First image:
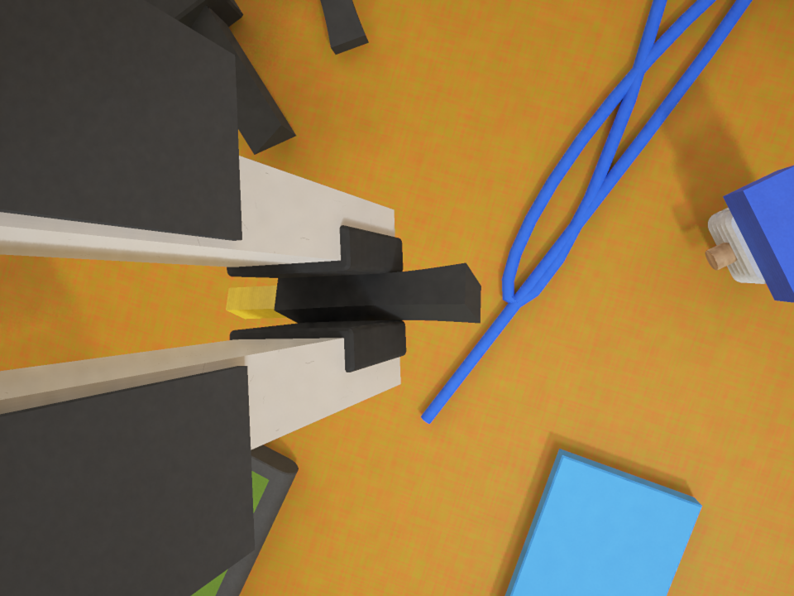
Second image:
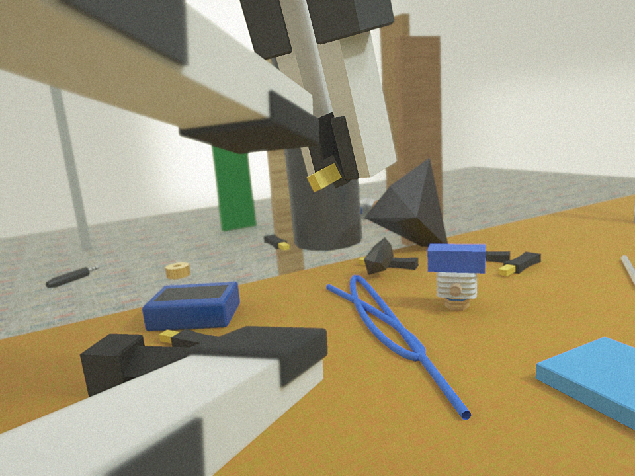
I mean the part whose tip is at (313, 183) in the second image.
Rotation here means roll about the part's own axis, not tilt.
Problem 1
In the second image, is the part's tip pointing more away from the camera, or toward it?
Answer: toward
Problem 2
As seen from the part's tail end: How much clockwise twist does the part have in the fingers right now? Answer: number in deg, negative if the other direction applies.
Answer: 18
